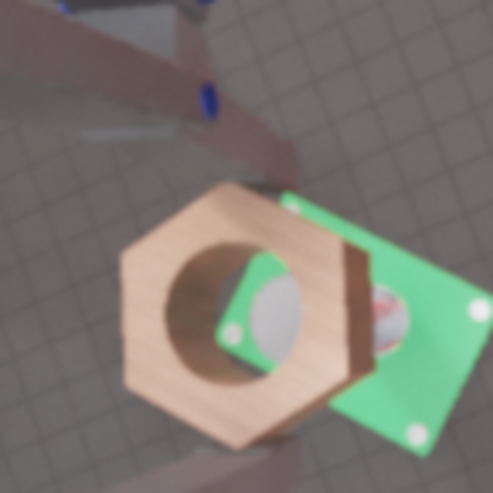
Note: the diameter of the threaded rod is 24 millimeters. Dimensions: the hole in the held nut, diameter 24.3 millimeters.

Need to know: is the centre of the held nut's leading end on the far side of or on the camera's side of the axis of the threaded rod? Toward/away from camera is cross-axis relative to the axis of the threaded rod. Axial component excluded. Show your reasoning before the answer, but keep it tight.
Leading end at (275, 316), threaded rod at (292, 319)
Gap along the axis ≈ 45.2 mm
Pushed straight on, it lands at (341, 318)
Its miss has a component of 48.7 px towards the camera
Scale that way ≈ 4.01 px/mm
Offset = 48.7 / 4.01 = 12.1 mm
Final answer: camera's side

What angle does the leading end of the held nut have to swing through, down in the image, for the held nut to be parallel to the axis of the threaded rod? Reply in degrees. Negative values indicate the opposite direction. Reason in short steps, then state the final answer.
Leading end at (275, 316)
20 mm back along its center line: (232, 313)
If it were straight, that would be at (233, 316)
The difference has a component of 2.3 px up in the image
At about 6.04 px/mm, that's 2.3 / 6.04 = 0.4 mm
Its back end leans asin(0.4 / 20) = 1° that way, so its leading end points down in the image
Final answer: -1

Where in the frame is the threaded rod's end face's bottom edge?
(291, 364)

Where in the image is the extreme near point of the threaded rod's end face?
(336, 320)

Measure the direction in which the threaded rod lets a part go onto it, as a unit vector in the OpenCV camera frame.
[0.16, 0.02, 0.99]

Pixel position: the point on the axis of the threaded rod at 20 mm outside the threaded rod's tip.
(262, 319)

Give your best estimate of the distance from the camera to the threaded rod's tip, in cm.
21.4 cm

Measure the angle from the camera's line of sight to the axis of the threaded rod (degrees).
19
